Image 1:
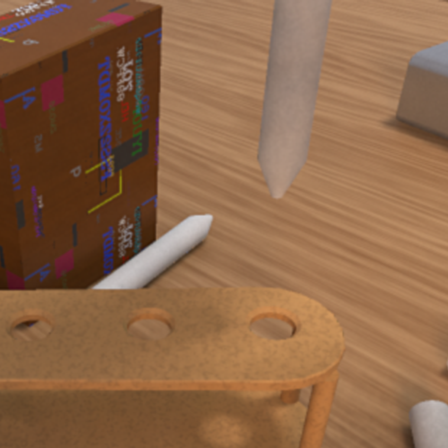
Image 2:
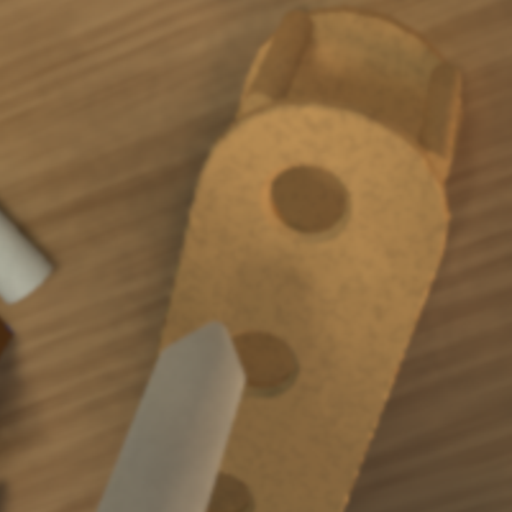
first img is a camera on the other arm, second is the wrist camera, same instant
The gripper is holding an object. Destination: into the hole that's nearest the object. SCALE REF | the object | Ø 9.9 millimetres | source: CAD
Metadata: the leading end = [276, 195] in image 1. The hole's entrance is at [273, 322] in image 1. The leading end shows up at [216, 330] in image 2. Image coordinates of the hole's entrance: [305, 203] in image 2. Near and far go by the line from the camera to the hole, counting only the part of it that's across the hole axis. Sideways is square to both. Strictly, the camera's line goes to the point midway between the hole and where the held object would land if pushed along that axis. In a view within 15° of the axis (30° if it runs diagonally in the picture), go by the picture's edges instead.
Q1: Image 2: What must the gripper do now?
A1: Shift the object 5 mm right and 3 mm to the near side. Then guide it straight in.
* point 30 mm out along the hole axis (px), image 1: [291, 213]
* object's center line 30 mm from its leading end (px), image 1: [295, 57]
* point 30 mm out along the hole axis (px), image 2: [267, 322]
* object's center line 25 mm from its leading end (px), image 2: [168, 466]
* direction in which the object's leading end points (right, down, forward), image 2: [0.00, -0.60, 0.80]
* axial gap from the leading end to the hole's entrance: 31 mm
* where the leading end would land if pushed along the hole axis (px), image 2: [263, 204]
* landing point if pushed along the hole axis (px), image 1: [260, 308]

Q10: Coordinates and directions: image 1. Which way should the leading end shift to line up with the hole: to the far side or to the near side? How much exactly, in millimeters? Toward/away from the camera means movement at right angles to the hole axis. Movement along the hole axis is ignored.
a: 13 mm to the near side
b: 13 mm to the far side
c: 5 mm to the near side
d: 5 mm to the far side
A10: c
